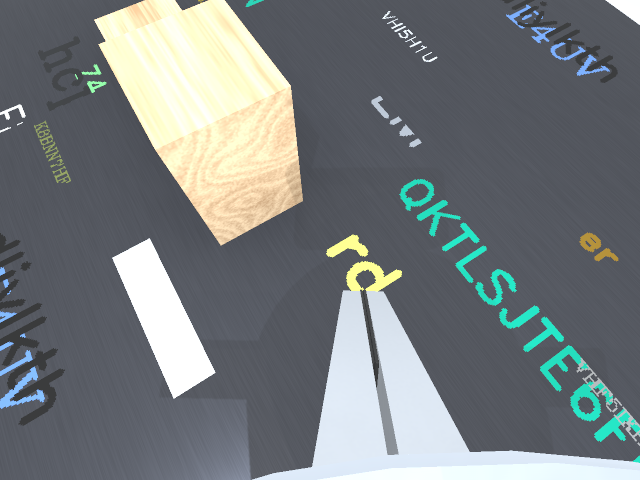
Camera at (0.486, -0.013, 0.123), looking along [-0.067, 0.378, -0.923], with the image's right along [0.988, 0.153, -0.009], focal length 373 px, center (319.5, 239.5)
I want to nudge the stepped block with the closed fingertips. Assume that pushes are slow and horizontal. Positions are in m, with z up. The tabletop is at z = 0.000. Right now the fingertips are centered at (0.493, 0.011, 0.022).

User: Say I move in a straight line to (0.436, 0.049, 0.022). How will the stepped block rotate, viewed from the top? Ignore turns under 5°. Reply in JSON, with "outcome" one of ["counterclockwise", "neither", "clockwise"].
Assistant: {"outcome": "clockwise"}

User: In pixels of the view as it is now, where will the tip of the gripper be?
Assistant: (200, 163)
